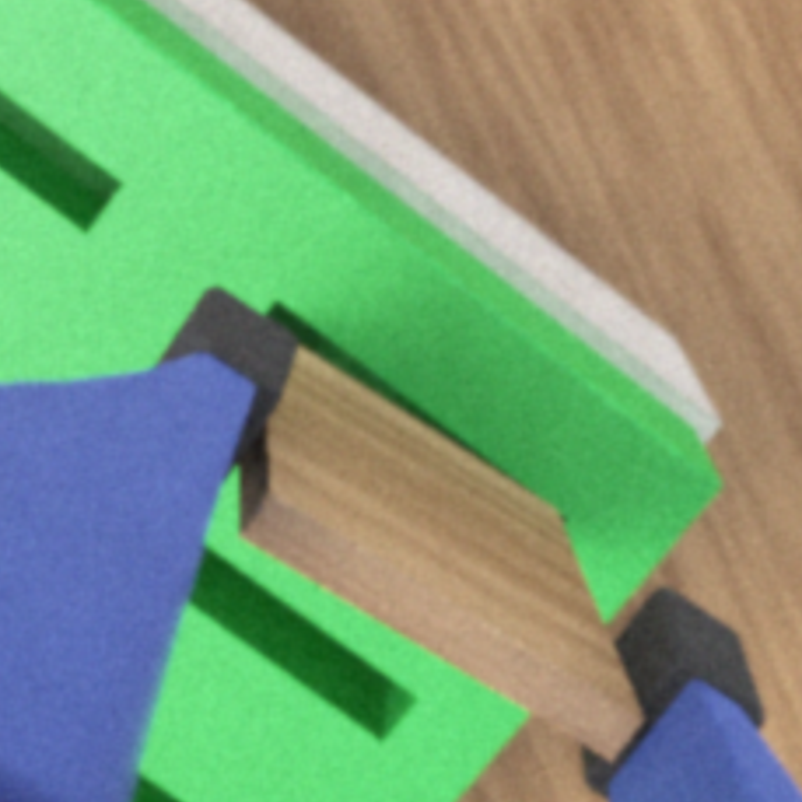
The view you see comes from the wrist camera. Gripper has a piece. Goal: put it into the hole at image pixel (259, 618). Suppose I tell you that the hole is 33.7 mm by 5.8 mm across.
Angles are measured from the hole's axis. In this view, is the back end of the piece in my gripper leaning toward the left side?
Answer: No

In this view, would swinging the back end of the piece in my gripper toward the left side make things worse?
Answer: No

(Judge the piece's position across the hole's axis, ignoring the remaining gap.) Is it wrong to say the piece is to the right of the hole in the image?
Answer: No

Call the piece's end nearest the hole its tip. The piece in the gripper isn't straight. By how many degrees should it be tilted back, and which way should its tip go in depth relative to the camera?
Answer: 3°, tip away from the camera

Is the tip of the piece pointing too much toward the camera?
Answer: Yes

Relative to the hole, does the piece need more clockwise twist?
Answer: Yes.

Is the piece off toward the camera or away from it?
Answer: toward

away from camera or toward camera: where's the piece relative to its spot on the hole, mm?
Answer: toward camera, 20.9 mm
